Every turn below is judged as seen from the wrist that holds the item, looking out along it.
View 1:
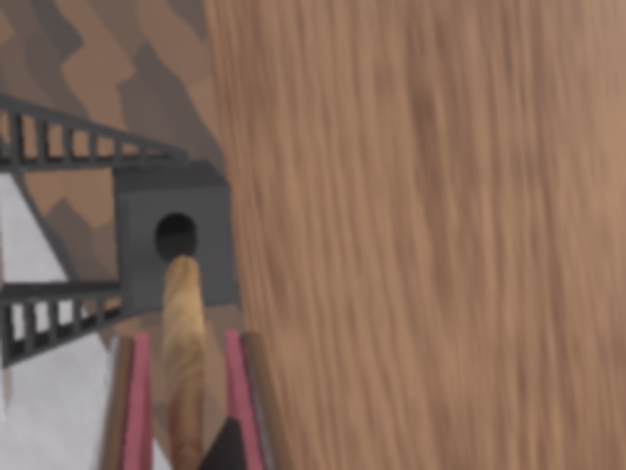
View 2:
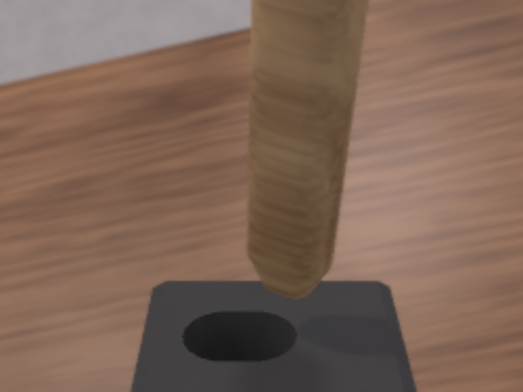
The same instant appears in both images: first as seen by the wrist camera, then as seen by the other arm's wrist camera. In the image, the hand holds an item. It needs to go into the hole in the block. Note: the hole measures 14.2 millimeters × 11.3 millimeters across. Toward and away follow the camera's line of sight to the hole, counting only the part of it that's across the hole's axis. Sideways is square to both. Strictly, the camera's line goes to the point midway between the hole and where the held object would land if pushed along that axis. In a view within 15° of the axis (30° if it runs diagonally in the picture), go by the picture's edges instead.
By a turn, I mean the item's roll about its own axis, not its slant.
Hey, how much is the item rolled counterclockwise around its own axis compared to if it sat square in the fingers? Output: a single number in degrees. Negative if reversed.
-27.8
